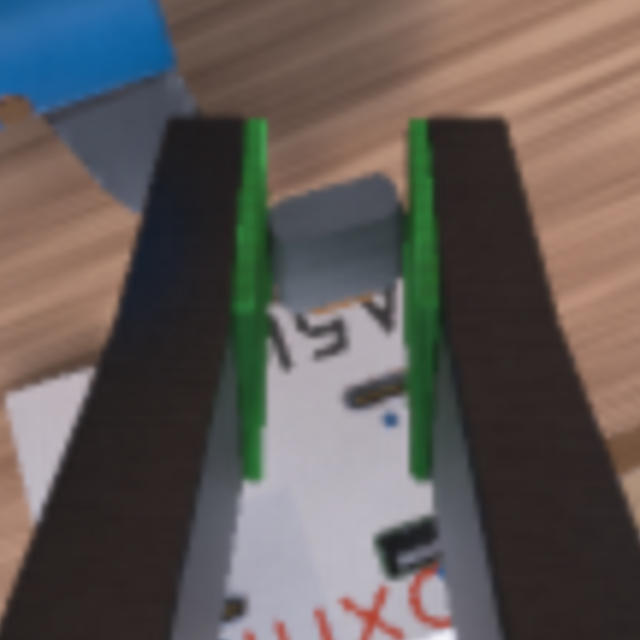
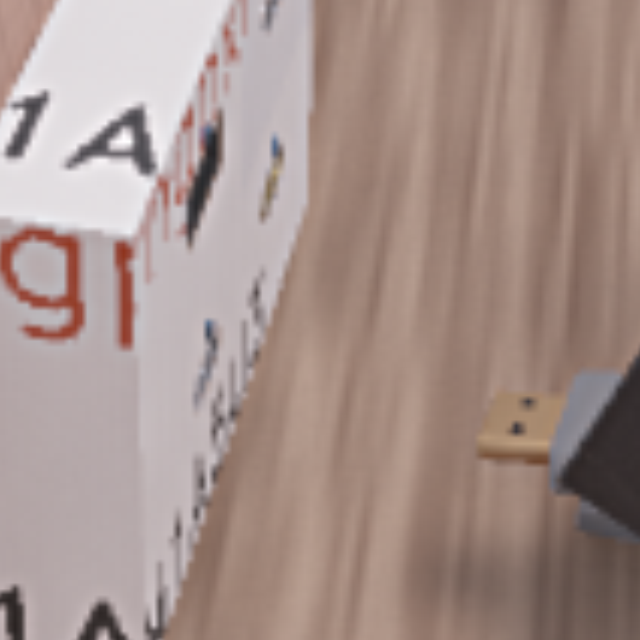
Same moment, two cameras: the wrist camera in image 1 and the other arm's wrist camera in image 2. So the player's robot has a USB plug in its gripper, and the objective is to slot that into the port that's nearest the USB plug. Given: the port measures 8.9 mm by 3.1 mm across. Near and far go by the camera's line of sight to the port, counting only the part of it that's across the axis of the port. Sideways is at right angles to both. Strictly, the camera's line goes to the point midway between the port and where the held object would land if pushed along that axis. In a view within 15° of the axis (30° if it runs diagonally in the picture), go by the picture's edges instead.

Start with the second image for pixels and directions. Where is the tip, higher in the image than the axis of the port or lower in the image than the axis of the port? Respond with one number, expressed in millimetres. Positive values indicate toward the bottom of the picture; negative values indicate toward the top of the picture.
1.5

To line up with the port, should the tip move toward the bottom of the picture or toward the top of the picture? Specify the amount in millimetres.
1.5 mm up

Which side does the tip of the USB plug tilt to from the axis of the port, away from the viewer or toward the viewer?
Away

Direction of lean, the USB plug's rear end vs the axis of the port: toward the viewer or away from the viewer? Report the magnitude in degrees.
10 degrees toward

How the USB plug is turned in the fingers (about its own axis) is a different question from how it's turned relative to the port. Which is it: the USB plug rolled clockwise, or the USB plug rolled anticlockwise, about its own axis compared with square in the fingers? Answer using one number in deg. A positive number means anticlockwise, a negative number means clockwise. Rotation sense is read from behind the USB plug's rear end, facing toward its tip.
16

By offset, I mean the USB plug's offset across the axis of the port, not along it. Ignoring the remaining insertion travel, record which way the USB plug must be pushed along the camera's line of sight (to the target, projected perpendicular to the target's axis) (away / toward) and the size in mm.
Toward, 1.6 mm

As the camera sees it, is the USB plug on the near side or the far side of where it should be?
the far side

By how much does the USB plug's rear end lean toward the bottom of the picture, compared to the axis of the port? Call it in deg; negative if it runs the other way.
-3

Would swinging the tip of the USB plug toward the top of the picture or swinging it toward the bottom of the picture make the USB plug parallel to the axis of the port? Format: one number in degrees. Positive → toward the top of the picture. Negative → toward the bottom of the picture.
3
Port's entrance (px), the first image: [379, 390]
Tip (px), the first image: [340, 298]
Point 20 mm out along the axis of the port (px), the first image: [355, 331]
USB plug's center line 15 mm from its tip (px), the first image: [337, 256]
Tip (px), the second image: [487, 424]
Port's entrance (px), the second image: [206, 368]
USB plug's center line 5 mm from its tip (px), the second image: [542, 429]
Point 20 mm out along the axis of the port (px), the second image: [430, 399]
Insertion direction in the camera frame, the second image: [-0.98, -0.14, 0.12]
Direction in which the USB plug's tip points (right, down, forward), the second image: [-0.96, -0.07, 0.28]
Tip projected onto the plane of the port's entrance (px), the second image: [207, 385]
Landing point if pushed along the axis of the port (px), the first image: [372, 375]

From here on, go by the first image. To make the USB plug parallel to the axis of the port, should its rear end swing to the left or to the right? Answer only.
Left

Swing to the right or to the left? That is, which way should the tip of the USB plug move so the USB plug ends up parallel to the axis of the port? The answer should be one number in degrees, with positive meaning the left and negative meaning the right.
-5
